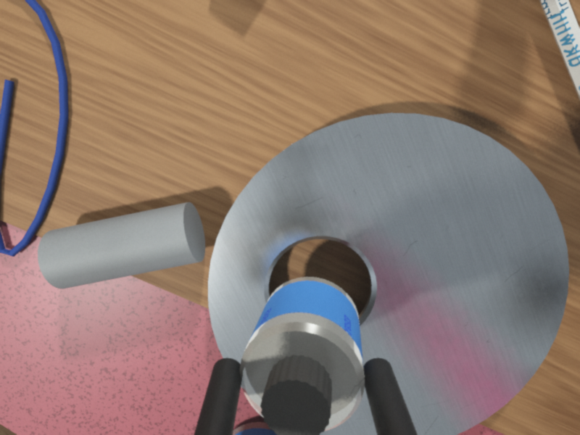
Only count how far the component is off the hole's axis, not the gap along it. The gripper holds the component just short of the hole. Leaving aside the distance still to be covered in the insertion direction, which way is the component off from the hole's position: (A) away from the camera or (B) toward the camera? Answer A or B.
A

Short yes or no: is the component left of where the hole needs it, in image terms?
Yes

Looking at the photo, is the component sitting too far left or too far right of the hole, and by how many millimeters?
Too far left, 6 mm

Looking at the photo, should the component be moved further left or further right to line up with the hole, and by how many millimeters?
Further right, 6 mm

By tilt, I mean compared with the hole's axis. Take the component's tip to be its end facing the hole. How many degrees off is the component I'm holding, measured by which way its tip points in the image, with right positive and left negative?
8°

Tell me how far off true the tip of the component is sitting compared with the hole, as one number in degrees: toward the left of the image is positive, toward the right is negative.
-8°
